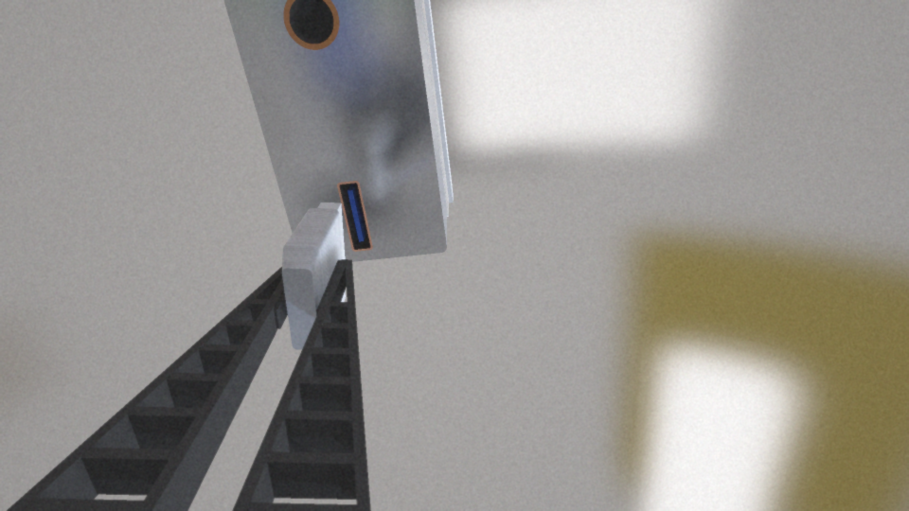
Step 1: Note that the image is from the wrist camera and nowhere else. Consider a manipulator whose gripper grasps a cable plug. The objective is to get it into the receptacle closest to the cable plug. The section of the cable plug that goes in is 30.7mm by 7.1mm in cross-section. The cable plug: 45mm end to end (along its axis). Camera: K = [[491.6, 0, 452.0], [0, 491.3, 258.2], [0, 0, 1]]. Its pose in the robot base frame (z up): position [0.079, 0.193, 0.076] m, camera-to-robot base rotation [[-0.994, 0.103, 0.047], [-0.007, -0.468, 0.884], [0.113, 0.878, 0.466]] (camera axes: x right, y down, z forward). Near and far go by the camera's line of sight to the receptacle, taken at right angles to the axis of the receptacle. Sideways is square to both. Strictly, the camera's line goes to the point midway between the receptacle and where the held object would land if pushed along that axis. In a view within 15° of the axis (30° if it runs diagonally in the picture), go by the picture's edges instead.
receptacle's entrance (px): (355, 217)
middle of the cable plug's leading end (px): (334, 241)
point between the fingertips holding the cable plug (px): (322, 267)
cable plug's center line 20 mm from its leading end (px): (321, 268)
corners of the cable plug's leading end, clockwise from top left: (320, 201), (341, 202), (346, 278), (327, 278)
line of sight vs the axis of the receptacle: 25°
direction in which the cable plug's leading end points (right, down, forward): [-0.01, -0.47, 0.88]
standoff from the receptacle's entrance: 39.9 mm
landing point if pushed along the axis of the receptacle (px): (353, 201)
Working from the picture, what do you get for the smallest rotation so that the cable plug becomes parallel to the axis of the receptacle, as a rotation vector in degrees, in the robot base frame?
[0, 0, 0]
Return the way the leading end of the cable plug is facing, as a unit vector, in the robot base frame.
[0.00, 1.00, 0.00]
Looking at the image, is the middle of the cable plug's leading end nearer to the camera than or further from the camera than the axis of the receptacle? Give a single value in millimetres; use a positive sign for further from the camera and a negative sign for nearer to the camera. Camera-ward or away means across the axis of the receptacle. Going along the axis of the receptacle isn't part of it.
-6.3
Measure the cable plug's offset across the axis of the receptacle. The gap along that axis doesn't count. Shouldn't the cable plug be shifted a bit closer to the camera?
No
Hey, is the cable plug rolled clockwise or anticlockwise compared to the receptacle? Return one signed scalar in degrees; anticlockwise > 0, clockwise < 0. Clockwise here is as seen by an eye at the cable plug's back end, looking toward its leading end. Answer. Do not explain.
-9
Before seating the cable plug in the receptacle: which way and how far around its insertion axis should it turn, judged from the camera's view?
counterclockwise 9°
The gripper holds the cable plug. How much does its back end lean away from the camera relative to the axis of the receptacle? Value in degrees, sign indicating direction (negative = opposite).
0
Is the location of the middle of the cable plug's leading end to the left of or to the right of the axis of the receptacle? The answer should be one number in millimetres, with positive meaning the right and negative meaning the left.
-3.7
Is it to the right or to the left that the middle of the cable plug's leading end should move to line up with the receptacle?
right
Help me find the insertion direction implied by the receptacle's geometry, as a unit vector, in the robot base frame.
[0.00, 1.00, 0.00]
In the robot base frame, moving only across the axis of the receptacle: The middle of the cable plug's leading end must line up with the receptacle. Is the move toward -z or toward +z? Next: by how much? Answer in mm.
7.3 mm +z
